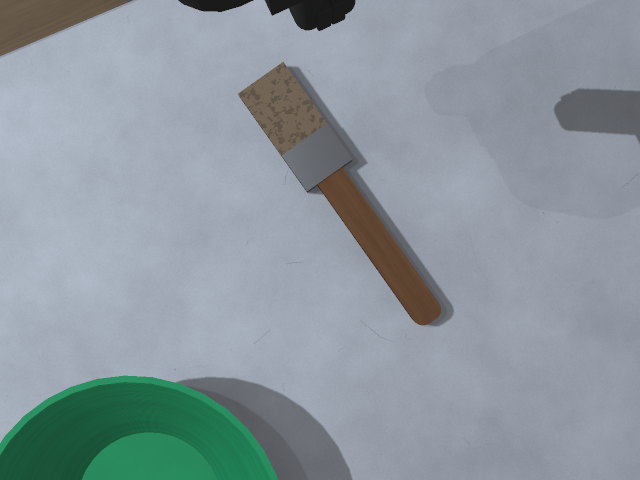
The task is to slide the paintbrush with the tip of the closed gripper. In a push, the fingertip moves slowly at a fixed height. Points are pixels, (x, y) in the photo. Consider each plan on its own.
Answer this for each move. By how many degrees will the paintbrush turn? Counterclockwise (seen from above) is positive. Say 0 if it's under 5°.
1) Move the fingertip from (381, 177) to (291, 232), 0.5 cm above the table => -39
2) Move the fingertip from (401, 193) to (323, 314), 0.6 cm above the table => -36
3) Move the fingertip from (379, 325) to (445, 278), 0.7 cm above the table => 20
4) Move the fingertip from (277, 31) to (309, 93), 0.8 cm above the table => 0
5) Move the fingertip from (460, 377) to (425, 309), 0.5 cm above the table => 0
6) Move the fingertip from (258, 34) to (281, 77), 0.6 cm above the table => 0
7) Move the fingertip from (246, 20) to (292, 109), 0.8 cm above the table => 0
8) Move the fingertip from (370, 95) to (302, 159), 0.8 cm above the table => 20
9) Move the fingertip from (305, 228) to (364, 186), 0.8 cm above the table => 24
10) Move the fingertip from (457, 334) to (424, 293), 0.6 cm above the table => 0
